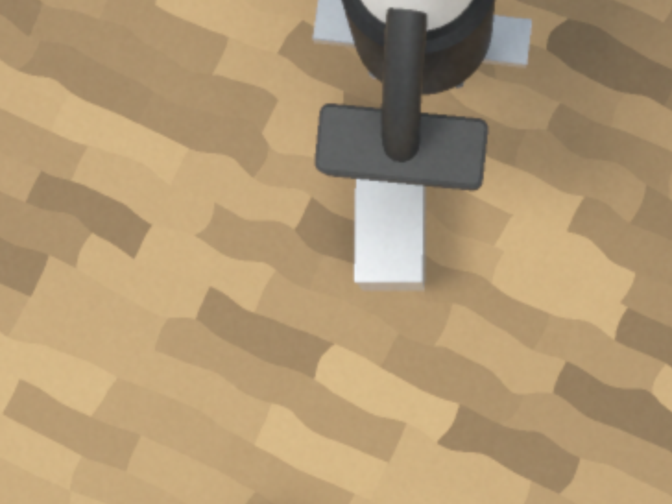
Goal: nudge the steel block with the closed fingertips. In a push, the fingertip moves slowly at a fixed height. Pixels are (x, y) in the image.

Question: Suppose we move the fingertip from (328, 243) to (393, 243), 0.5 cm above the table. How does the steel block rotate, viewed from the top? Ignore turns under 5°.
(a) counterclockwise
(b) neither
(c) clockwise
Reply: a
